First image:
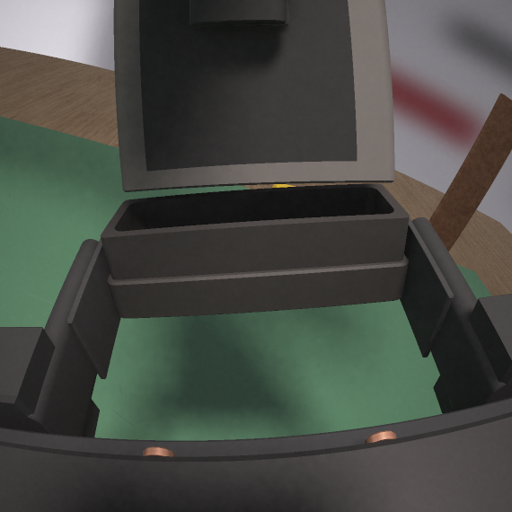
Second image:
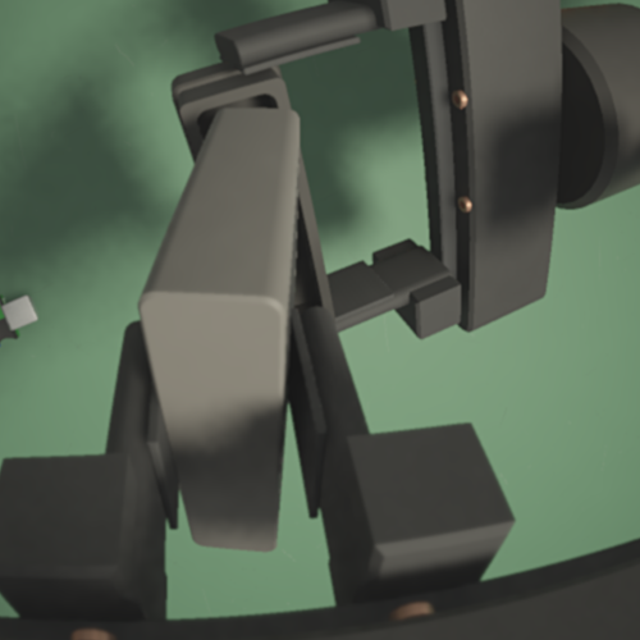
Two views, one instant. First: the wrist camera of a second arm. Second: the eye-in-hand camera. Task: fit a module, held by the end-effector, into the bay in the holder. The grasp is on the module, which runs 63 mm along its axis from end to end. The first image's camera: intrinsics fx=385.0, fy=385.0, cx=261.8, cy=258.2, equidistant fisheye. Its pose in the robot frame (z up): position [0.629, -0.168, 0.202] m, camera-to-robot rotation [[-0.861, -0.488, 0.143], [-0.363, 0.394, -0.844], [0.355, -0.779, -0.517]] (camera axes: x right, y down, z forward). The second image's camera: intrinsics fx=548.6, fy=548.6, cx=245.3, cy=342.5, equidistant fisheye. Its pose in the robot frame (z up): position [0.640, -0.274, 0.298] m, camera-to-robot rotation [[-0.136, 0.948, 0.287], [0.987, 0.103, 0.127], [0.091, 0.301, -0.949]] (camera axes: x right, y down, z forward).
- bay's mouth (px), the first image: [253, 205]
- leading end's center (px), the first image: [254, 181]
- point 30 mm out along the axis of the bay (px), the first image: [245, 86]
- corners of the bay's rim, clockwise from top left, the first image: [130, 202], [375, 186], [397, 213], [111, 232]
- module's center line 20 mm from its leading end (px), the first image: [250, 104]
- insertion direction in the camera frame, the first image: [0.05, 0.86, 0.51]
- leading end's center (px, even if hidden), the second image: [259, 242]
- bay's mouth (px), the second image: [269, 230]
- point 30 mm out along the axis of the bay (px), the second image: [295, 301]
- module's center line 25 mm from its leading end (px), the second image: [248, 309]
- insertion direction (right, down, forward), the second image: [-0.14, -0.65, 0.74]
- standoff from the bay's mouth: 5.2 mm
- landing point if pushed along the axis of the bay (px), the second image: [256, 232]
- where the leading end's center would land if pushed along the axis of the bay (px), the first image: [255, 200]
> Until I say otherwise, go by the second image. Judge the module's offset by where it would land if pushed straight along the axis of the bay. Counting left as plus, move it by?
-3.3 mm
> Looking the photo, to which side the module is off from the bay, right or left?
Left
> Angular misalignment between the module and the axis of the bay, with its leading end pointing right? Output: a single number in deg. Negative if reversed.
+14.8
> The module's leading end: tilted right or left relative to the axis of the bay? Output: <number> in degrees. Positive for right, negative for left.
+14.8
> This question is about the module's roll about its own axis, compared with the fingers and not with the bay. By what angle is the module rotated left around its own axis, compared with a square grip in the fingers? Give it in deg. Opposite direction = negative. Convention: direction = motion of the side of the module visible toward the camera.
-0.3
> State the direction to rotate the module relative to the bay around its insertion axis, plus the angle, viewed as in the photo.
counterclockwise, 12.7°
